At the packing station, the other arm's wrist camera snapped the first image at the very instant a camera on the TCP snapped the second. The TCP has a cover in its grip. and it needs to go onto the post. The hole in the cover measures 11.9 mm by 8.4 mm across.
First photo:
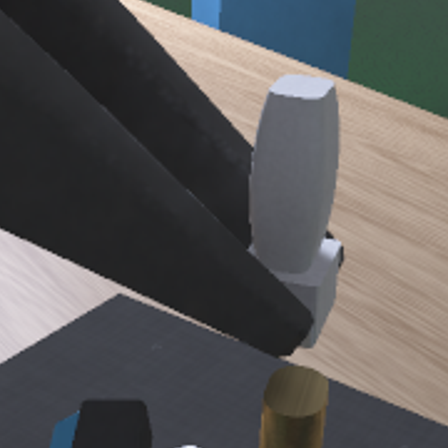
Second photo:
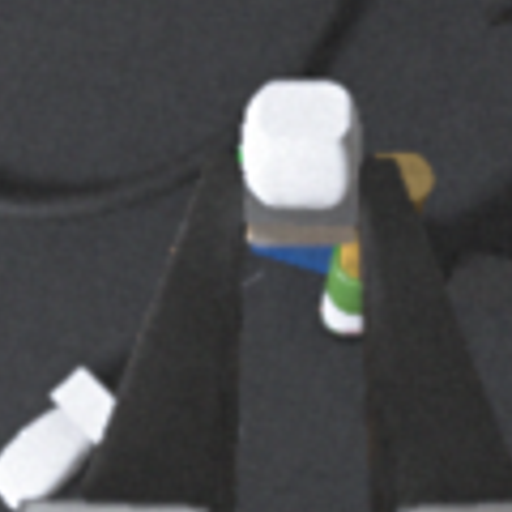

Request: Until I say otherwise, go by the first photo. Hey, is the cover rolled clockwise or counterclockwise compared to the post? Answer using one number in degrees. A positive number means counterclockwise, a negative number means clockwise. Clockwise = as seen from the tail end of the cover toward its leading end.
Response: -3
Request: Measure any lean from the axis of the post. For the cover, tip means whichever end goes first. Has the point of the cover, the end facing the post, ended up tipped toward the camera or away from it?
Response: Toward the camera
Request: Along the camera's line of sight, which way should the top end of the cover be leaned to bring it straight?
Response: Toward the camera
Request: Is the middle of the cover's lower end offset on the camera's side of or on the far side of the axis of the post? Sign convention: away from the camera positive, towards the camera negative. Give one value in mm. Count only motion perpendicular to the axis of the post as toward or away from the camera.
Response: 15
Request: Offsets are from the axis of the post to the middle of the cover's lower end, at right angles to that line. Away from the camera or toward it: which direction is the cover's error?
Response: Away from the camera.
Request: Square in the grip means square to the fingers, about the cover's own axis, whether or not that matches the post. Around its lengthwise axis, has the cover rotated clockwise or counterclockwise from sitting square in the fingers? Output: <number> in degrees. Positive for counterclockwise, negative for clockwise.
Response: 0
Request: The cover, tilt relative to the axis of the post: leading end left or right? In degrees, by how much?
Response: 1 deg right
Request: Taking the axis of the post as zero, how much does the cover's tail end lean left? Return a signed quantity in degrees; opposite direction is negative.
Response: 1
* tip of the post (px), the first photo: (296, 390)
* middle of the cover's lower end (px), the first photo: (284, 316)
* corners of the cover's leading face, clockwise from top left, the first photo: (259, 285), (336, 299), (312, 351), (228, 334)
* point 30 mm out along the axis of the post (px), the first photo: (318, 180)
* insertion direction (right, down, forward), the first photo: [-0.09, 0.87, 0.48]
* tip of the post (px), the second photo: (395, 177)
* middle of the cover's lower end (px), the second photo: (302, 206)
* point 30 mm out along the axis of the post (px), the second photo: (422, 90)
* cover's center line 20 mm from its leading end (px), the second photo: (302, 156)
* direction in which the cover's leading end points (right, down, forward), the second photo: [-0.08, 0.39, 0.92]
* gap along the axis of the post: 2 mm
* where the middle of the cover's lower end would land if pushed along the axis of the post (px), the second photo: (301, 210)
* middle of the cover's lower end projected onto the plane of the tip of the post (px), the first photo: (283, 328)
